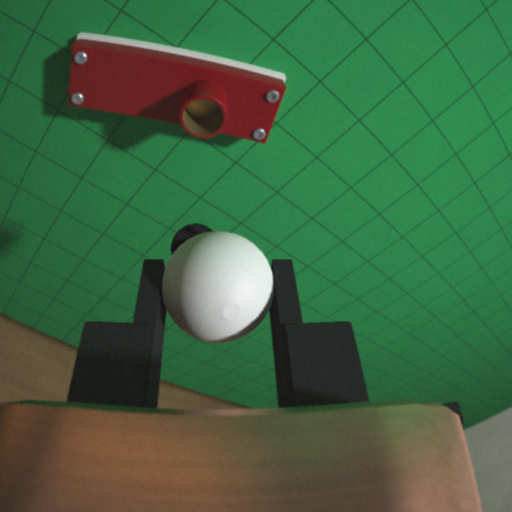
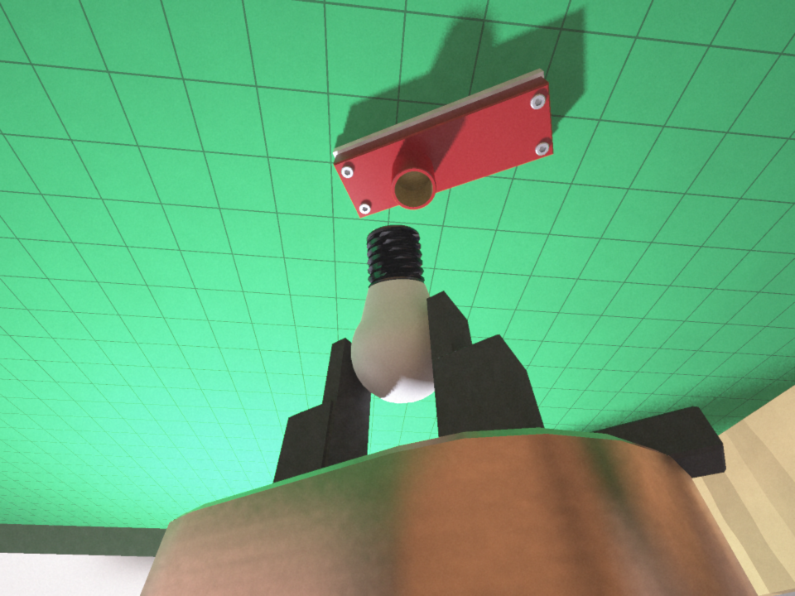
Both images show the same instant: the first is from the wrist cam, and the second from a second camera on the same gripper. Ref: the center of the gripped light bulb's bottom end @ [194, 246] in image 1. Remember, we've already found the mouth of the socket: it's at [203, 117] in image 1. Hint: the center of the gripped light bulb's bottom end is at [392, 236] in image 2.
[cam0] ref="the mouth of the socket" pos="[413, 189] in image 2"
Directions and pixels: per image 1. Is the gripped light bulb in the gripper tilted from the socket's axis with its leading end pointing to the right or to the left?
Left

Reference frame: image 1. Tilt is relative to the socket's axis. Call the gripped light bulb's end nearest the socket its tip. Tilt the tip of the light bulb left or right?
Right

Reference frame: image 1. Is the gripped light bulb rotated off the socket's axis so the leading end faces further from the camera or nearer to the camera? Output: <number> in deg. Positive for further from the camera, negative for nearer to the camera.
29

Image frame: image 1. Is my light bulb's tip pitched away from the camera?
Yes.

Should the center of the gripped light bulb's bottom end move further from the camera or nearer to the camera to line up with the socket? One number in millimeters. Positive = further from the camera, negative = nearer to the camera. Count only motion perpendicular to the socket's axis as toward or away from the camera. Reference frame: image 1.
-17.3

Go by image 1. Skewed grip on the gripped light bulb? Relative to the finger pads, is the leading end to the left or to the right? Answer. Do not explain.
Left
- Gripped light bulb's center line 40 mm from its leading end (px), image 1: [222, 294]
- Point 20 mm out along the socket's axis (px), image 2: [415, 211]
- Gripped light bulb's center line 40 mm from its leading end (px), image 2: [403, 368]
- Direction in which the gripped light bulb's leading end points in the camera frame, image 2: [-0.07, -0.96, 0.29]
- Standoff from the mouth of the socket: 61.7 mm
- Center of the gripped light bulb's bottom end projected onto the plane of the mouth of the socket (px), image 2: [395, 157]
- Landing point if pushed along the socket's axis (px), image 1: [201, 151]
